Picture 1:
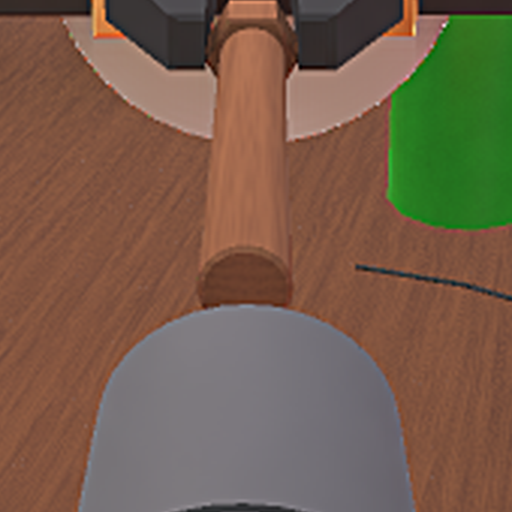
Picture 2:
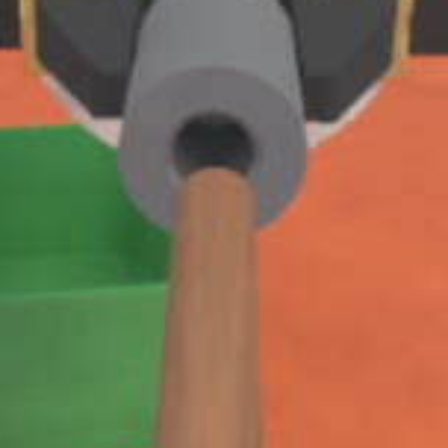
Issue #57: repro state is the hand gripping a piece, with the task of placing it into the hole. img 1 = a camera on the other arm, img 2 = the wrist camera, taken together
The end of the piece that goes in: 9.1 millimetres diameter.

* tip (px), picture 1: (245, 290)
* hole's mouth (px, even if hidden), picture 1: (247, 437)
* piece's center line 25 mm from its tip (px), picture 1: (248, 183)
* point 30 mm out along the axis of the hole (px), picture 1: (250, 269)
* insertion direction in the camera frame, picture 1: [-0.04, 0.46, -0.89]
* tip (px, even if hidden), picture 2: (215, 202)
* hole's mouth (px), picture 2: (212, 157)
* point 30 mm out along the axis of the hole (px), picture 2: (209, 267)
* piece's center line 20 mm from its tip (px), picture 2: (212, 285)
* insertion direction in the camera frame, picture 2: [0.04, -0.49, 0.87]
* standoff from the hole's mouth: 19.8 mm
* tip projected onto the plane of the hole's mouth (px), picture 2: (216, 135)
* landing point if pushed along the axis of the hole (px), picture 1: (242, 406)
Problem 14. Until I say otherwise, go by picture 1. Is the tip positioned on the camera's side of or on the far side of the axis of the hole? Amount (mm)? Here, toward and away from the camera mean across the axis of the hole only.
3.0 mm to the camera's side
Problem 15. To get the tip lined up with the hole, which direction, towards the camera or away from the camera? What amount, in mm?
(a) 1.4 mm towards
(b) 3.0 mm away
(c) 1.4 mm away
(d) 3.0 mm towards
b
